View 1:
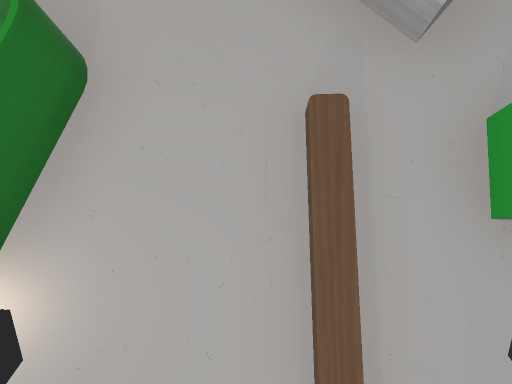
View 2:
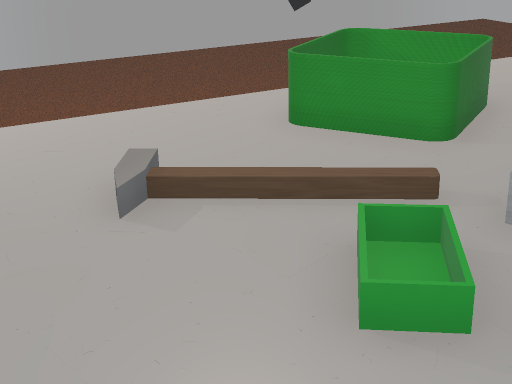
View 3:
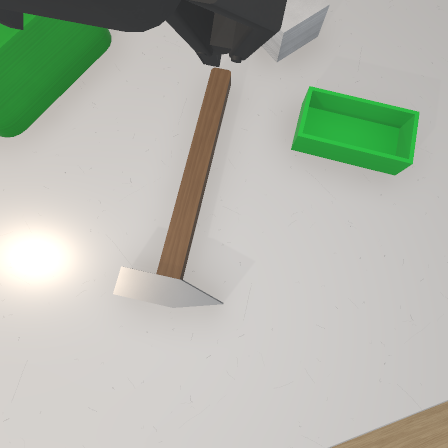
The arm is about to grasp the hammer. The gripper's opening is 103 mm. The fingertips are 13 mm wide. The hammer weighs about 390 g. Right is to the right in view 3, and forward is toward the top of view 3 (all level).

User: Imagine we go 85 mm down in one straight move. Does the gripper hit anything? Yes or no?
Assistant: No
